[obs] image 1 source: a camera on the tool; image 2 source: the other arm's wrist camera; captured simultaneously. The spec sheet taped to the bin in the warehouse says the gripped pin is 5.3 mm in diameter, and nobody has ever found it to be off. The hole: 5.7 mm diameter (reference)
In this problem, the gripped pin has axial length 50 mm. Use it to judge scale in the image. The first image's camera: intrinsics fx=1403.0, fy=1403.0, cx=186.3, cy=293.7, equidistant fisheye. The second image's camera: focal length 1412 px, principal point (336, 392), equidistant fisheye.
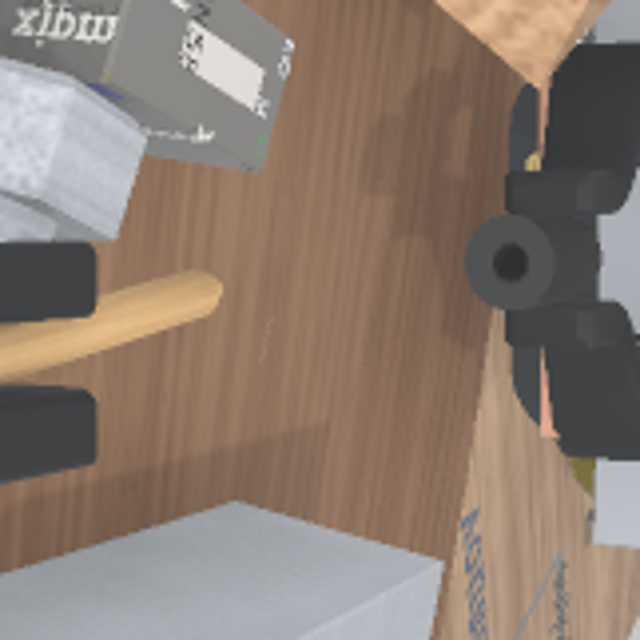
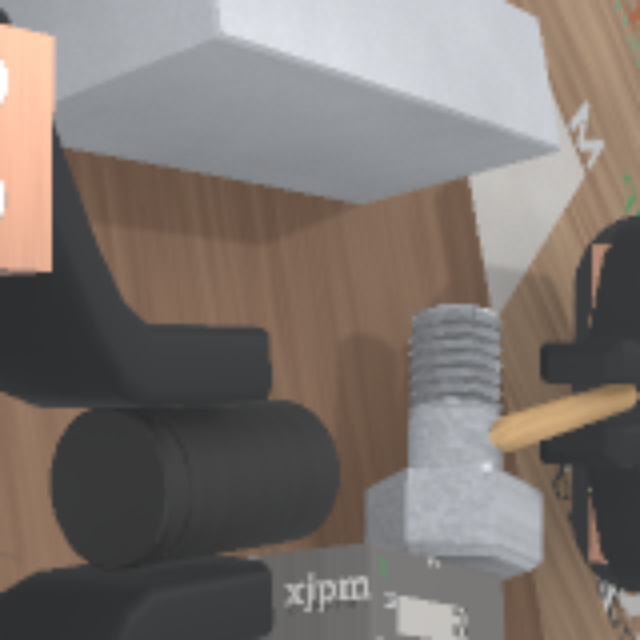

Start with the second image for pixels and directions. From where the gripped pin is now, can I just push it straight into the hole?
No. Swing the gripped pin's back end 6° down in the image, pivoting on its tip. Move the gripped pin 2 mm down in the image and 10 mm toward the camera. Then slide it straight in.
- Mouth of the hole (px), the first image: (509, 262)
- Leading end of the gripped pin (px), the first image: (213, 288)
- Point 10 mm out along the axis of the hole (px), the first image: (486, 265)
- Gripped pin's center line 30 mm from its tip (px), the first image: (47, 338)
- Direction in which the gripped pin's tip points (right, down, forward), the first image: [0.54, -0.16, 0.82]
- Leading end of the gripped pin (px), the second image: (496, 437)
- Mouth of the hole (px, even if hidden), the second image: (280, 471)
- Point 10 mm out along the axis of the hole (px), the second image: (335, 465)
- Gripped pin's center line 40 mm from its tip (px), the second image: (602, 402)
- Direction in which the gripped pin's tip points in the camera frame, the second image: [-0.55, 0.12, -0.82]
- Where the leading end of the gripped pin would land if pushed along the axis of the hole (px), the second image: (201, 463)
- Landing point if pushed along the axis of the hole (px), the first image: (445, 264)
